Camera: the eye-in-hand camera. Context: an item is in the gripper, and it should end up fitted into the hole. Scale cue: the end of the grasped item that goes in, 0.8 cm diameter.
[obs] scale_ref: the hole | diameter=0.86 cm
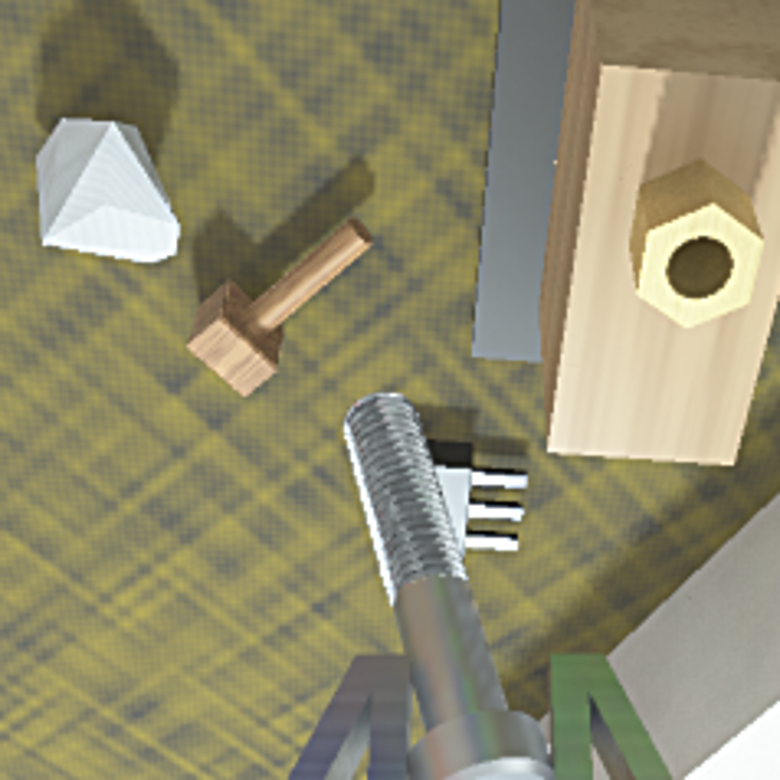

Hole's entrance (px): (699, 268)
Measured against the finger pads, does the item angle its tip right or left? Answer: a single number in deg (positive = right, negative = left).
-14
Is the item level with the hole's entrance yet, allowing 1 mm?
No
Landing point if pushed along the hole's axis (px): (395, 259)
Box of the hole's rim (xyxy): [665, 236, 733, 299]
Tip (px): (380, 417)
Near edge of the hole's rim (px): (700, 236)
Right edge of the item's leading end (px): (414, 408)
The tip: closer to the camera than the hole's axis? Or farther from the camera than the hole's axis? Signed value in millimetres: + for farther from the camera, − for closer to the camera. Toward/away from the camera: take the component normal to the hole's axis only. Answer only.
-5.1
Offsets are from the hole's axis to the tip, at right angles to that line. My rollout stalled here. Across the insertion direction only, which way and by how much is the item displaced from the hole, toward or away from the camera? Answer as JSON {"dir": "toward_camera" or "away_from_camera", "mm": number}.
{"dir": "toward_camera", "mm": 5.1}
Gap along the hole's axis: 34.9 mm
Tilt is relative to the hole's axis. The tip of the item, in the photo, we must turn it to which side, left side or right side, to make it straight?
right
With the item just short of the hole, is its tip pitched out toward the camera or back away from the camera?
Out toward the camera
